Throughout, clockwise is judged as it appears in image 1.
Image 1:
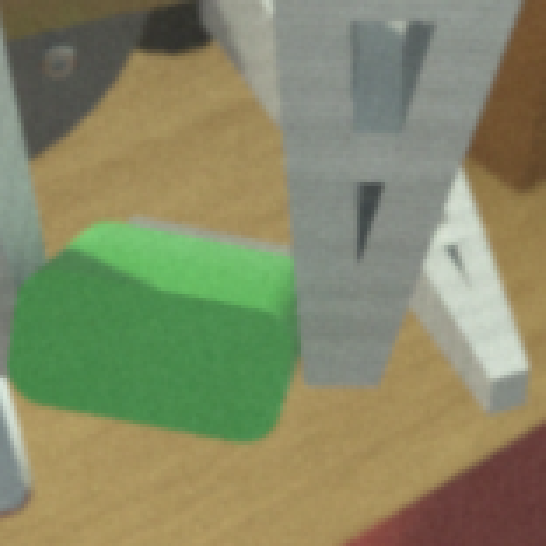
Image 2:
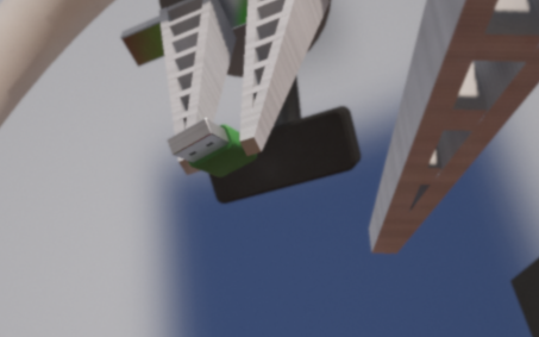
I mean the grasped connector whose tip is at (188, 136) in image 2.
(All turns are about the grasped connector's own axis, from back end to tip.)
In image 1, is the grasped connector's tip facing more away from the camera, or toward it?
Away

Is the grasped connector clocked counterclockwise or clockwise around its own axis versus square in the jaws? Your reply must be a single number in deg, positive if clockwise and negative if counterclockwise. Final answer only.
10
